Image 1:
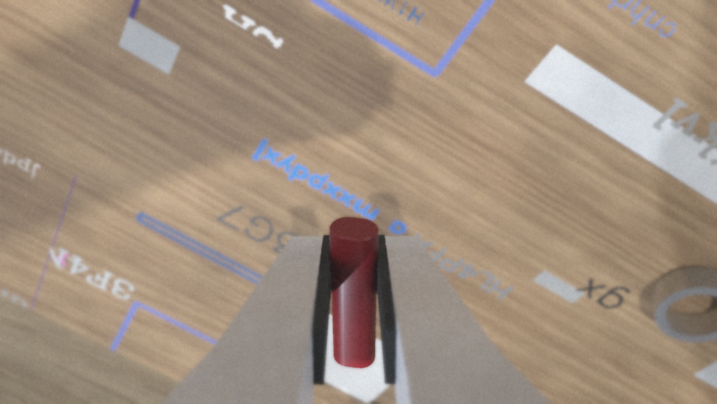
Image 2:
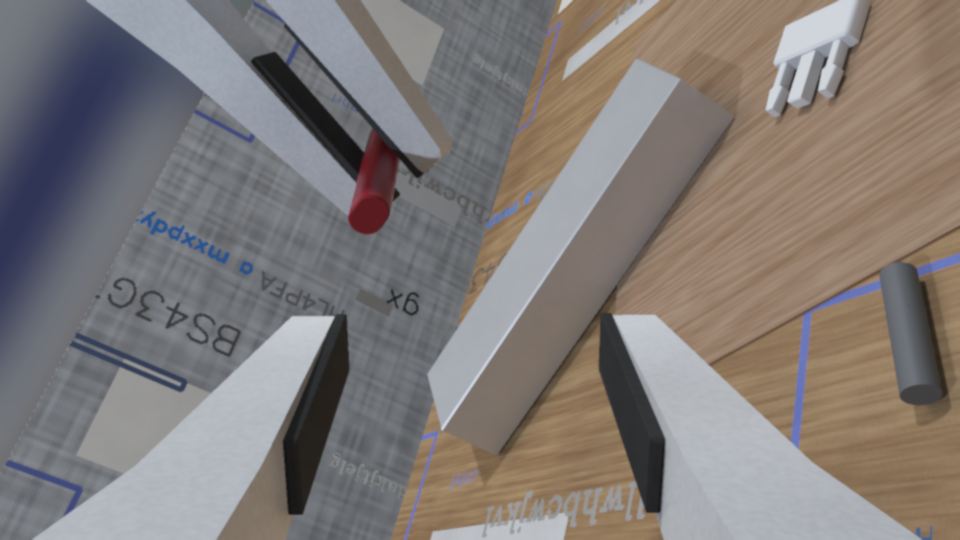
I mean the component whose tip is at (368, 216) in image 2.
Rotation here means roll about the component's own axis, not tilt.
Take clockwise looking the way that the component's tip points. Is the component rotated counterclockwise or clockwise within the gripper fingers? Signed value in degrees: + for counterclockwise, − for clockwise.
-12
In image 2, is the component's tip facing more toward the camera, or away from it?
Toward
